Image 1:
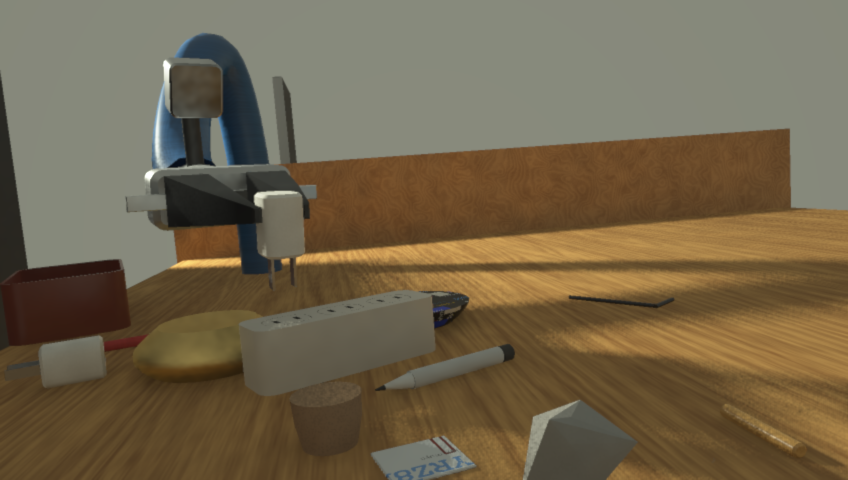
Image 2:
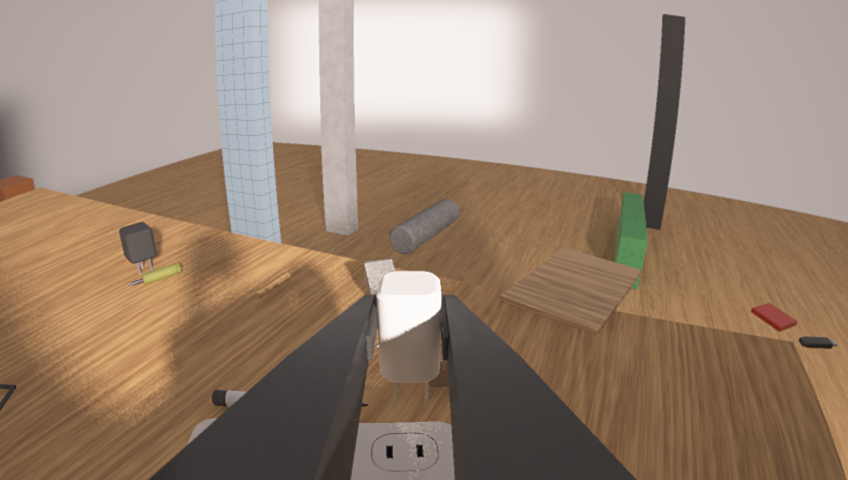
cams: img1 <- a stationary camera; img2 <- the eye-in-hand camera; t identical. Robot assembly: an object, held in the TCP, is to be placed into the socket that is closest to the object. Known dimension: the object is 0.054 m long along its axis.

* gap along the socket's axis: 20.4 mm
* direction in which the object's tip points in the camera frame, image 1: [0.02, 0.99, 0.17]
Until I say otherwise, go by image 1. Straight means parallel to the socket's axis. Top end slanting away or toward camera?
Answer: toward
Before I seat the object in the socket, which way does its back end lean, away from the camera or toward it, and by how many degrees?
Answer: Toward the camera, by 4.6 degrees.
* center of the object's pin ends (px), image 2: (410,404)
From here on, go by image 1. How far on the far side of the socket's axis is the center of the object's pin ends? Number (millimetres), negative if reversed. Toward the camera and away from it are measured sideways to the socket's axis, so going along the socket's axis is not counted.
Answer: -8.0
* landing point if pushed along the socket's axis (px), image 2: (411,438)
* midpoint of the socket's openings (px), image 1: (286,320)
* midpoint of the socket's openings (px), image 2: (404,451)
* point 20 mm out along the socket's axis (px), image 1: (283,286)
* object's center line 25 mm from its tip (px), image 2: (410,352)
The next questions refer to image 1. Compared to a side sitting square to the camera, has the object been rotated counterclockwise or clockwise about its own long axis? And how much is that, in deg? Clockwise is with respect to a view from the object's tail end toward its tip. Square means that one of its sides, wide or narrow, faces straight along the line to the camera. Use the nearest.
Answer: counterclockwise, 18.2°
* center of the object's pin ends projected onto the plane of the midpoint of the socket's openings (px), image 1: (286,322)
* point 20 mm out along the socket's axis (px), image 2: (404,418)
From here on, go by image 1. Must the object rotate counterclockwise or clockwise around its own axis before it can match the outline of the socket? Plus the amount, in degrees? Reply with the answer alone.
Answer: counterclockwise, 3.9°
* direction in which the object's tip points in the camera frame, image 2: [0.00, 0.96, 0.29]
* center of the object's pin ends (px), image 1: (283,287)
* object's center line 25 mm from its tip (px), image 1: (280,244)
